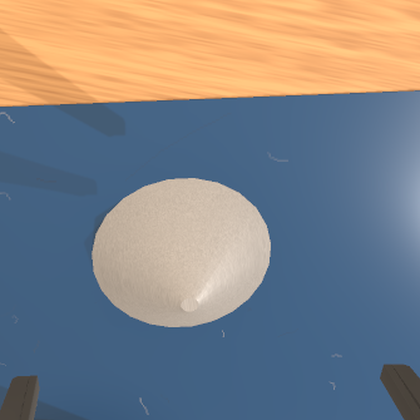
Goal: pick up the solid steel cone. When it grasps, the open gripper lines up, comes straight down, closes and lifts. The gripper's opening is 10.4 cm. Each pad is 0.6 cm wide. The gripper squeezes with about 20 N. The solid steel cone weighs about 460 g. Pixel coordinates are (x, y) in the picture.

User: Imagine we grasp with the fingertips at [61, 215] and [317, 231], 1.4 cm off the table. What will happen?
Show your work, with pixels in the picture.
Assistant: Way in: clear.
The fingers overlap it by 0.1 cm from their tips.
They meet a corner or a slope.
That's too steep for friction to hold.
Answer: It slips out as the fingers close.
